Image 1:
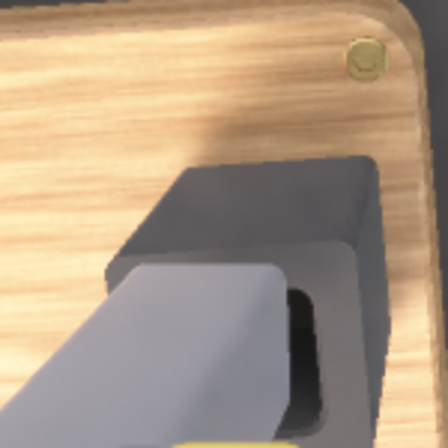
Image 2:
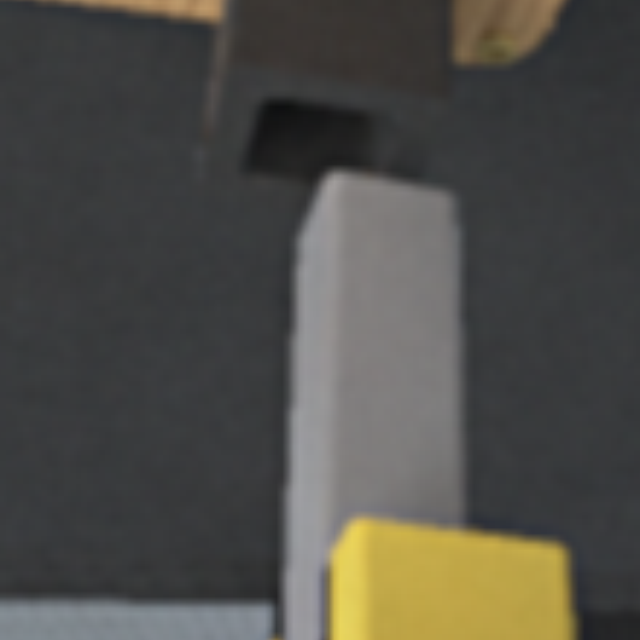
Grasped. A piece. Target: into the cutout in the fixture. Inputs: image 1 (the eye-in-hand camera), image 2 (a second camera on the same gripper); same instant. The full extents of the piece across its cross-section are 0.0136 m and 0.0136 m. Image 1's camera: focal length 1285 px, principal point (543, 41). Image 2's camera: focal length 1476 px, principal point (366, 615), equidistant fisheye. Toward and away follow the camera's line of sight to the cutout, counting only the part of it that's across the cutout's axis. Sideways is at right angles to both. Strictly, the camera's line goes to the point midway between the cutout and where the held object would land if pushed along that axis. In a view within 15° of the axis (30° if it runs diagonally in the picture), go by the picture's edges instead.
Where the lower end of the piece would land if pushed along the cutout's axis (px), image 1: (228, 302)
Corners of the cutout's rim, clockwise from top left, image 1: (156, 300), (310, 288), (323, 430), (173, 442)
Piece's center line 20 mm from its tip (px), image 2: (375, 385)
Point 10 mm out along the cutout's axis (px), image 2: (313, 226)
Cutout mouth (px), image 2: (318, 149)
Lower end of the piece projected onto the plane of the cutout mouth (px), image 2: (379, 156)
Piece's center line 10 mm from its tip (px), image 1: (178, 386)
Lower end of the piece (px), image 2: (376, 220)
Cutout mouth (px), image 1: (241, 366)
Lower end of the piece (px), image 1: (210, 338)
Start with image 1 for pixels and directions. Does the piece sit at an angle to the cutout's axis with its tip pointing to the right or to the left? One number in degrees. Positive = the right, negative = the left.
4
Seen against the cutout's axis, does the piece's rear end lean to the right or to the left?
Left
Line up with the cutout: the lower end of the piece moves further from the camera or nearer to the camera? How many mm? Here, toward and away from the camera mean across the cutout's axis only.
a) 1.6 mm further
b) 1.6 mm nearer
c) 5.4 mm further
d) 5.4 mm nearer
c
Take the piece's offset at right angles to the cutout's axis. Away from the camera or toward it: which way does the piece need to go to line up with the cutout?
away
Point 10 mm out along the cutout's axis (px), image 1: (221, 414)
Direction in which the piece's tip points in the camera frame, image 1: [0.00, -0.16, 0.99]
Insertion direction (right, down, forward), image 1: [-0.06, -0.17, 0.98]
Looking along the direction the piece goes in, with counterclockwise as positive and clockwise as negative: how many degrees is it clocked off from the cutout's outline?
-3°
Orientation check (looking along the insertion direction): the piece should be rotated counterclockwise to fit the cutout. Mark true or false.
True
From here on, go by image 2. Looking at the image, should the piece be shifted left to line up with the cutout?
Yes
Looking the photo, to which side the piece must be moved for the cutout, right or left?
Left
